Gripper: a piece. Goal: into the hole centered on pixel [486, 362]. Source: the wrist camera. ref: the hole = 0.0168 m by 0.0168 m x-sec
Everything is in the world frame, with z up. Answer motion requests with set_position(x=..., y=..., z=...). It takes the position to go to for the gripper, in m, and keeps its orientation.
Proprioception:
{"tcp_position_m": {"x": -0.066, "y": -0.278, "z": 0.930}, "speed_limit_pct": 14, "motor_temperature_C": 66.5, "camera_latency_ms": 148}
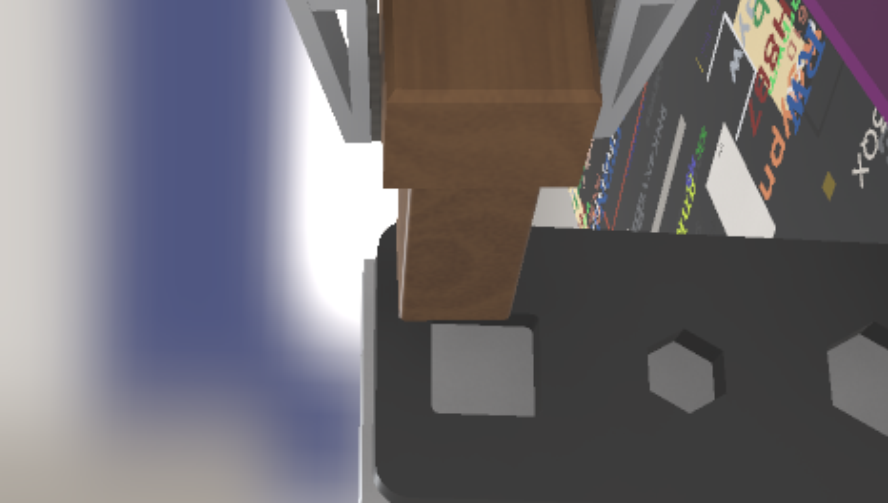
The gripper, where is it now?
{"x": -0.066, "y": -0.278, "z": 0.930}
